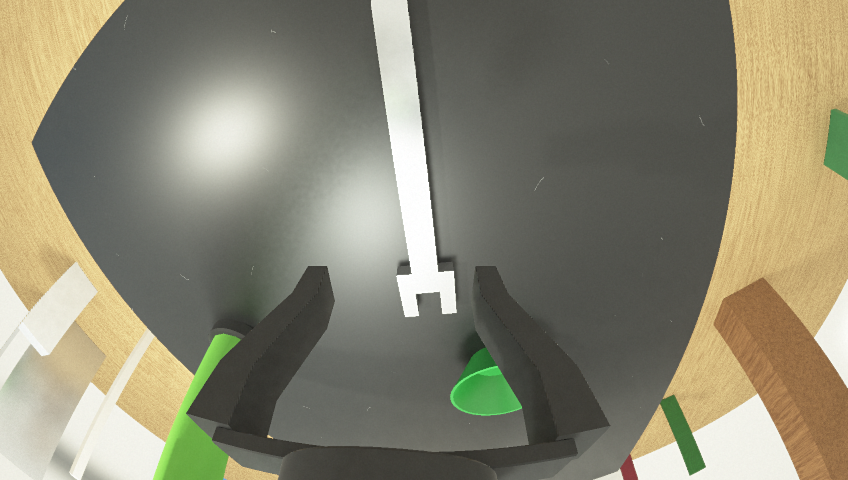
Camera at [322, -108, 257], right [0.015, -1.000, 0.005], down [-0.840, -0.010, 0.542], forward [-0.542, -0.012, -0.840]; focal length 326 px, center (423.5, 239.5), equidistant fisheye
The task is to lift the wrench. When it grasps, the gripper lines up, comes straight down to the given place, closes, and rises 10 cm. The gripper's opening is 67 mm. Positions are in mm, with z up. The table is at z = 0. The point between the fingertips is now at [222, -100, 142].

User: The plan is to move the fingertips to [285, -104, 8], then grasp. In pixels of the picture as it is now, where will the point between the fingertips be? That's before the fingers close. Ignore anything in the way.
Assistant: [415, 100]

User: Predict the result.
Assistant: It swings in the fingers, since they grip too far from its center of mass.
